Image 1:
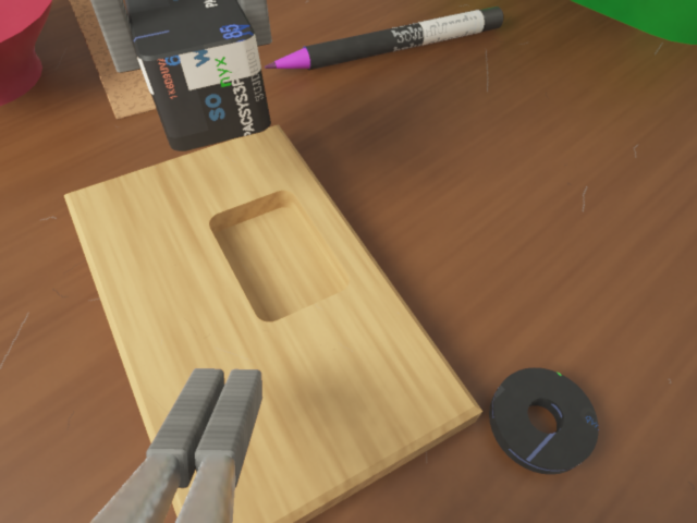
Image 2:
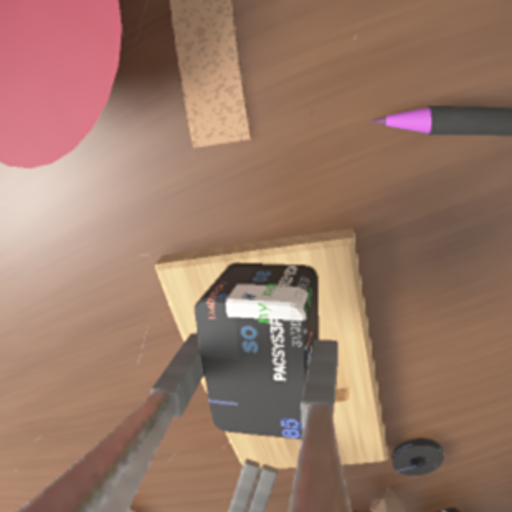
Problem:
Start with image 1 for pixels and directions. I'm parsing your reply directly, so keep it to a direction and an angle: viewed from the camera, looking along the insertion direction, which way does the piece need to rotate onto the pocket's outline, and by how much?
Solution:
counterclockwise 9.0°
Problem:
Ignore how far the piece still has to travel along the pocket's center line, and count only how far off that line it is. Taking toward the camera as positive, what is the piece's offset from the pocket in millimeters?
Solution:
-36 mm
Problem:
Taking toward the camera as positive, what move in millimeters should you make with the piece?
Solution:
36 mm
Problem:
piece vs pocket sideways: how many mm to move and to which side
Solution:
12 mm, right
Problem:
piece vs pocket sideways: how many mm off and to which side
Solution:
12 mm, left
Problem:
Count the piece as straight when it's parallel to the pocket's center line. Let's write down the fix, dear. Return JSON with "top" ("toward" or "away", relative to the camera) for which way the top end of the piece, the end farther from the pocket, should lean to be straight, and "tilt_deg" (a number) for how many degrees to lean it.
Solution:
{"top": "toward", "tilt_deg": 7.1}
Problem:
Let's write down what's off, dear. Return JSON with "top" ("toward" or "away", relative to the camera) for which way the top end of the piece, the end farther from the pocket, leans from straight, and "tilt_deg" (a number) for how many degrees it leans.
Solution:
{"top": "away", "tilt_deg": 7.1}
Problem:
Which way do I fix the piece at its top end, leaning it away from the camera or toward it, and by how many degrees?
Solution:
Toward the camera, 7.1°
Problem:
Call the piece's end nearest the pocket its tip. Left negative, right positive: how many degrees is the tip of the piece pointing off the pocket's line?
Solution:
3.7°
